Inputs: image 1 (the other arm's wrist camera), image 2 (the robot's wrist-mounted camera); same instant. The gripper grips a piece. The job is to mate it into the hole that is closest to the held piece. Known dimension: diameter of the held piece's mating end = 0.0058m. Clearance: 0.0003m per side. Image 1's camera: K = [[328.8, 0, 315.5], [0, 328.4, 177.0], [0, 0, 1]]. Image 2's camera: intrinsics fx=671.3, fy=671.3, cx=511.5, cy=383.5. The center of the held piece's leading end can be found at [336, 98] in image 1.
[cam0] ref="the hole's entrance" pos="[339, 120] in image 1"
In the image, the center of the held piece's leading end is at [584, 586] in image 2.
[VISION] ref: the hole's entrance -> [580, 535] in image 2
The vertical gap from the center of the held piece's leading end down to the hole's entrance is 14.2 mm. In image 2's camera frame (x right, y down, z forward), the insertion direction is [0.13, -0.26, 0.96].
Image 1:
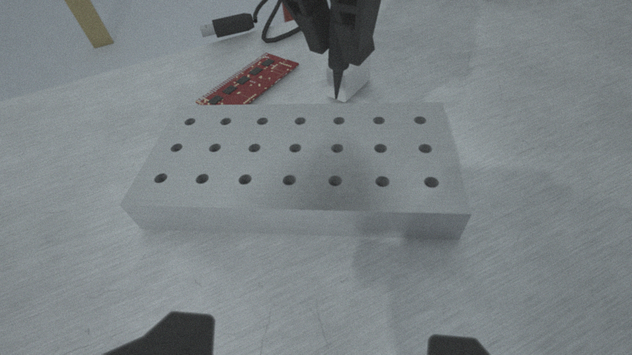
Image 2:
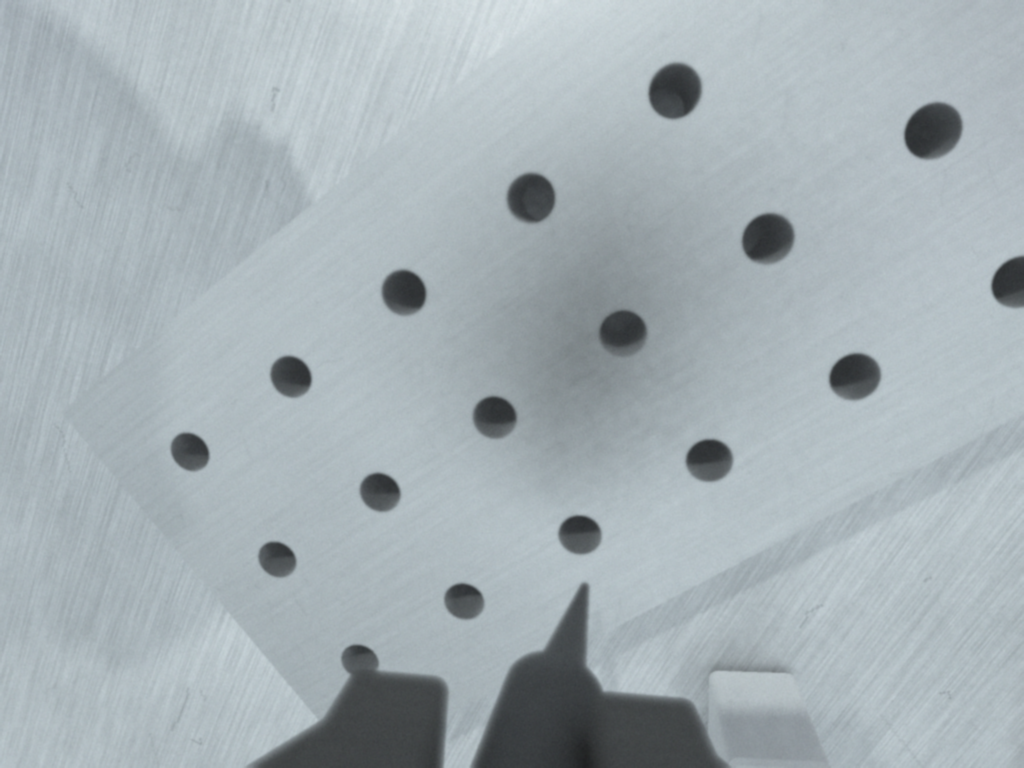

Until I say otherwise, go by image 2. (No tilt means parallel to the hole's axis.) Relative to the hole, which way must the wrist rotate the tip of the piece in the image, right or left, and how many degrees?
Left, 7 degrees
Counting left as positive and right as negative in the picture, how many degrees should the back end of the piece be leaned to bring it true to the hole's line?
-7°
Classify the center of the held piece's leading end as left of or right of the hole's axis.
right
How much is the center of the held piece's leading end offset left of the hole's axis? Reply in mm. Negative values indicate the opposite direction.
-1.1
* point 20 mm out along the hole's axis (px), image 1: [337, 89]
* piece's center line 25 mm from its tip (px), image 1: [339, 55]
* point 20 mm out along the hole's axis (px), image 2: [574, 615]
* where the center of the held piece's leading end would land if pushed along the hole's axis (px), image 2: [587, 533]
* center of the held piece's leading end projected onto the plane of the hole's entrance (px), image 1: [337, 120]
